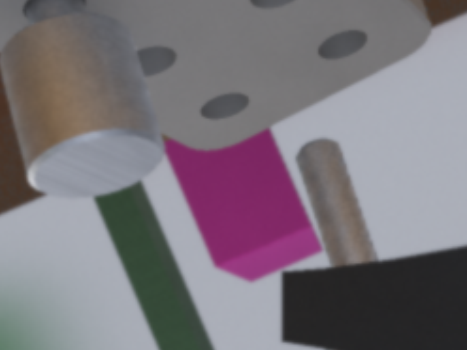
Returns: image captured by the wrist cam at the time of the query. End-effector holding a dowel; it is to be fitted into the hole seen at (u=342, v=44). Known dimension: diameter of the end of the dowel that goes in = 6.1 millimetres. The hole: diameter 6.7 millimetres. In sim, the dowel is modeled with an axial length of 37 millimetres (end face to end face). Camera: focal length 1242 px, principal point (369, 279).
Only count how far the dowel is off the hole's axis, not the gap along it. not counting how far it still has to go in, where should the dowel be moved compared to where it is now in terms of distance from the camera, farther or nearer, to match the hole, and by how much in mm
nearer, 6.4 mm
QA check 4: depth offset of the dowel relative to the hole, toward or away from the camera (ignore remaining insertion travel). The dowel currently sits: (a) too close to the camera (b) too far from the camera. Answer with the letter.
b
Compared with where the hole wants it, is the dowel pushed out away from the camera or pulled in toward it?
Pushed out
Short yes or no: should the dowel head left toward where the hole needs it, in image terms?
No
